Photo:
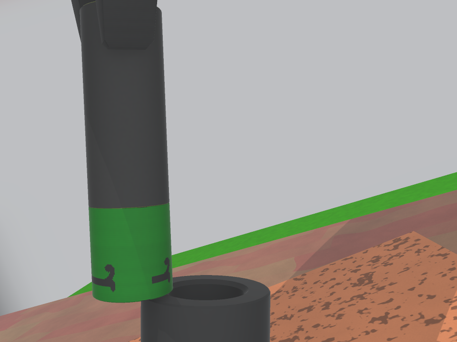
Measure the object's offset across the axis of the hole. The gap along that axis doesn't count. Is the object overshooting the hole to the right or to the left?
left
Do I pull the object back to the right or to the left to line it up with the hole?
right
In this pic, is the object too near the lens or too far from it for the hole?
Too near
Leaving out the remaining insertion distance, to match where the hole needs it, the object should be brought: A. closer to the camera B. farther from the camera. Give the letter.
B
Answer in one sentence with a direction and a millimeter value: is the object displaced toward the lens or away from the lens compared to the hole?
It is displaced 4 mm toward the lens.
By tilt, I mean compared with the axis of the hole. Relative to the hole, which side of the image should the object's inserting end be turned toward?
Left
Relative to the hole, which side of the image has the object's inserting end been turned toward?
Right
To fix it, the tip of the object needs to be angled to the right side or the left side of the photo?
It needs to be angled to the left side.
